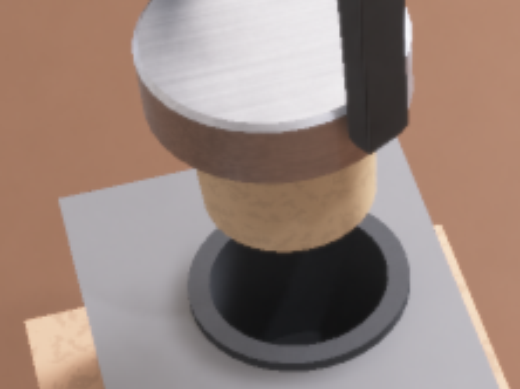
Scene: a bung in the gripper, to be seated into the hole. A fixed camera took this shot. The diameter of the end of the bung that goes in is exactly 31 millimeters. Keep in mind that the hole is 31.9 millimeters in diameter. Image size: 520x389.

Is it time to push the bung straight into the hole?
Yes. It's lined up and straight, so guide it straight in.
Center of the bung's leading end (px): x=289, y=187
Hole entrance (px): x=298, y=277
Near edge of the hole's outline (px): x=306, y=345
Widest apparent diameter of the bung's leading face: 173 px
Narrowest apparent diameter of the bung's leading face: 123 px
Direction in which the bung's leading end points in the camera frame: [0.01, 0.62, 0.78]
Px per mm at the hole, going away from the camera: 4.2
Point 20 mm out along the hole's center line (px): x=289, y=198
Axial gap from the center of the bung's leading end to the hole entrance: 22.4 mm
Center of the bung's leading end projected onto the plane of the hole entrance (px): x=300, y=276
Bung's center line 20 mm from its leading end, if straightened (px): x=279, y=100
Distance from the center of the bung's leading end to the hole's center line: 0.3 mm
